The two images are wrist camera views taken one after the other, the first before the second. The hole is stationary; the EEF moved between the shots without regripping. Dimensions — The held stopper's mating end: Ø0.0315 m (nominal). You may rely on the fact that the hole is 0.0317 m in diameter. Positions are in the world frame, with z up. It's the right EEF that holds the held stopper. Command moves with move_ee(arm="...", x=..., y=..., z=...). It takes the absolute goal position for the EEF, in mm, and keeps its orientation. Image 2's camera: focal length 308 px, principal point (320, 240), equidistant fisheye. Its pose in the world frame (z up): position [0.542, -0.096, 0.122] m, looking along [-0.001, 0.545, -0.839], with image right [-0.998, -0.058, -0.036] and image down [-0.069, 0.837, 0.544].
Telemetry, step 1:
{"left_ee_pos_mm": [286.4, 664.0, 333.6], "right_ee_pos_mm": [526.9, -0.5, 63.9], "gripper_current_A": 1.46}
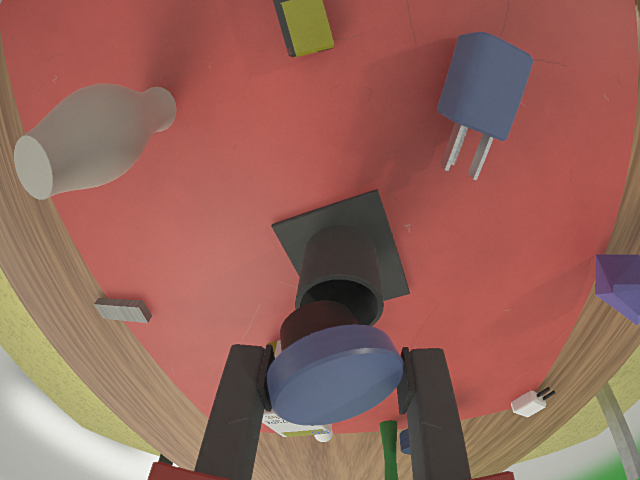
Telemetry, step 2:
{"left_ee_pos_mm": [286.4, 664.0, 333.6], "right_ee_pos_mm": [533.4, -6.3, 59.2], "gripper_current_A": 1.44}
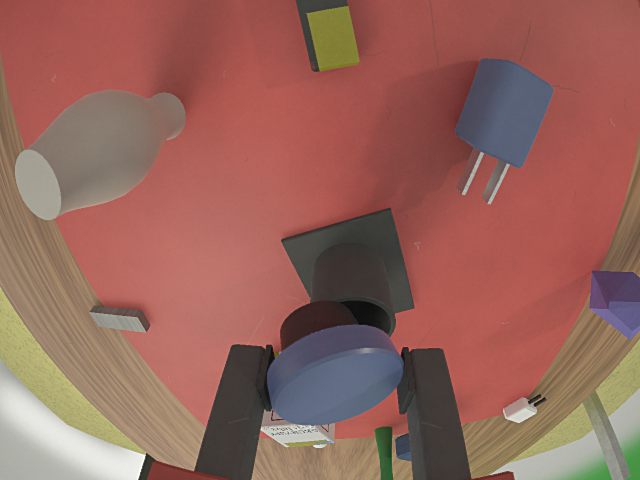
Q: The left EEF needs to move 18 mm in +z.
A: move_ee(arm="left", x=286.4, y=664.0, z=351.6)
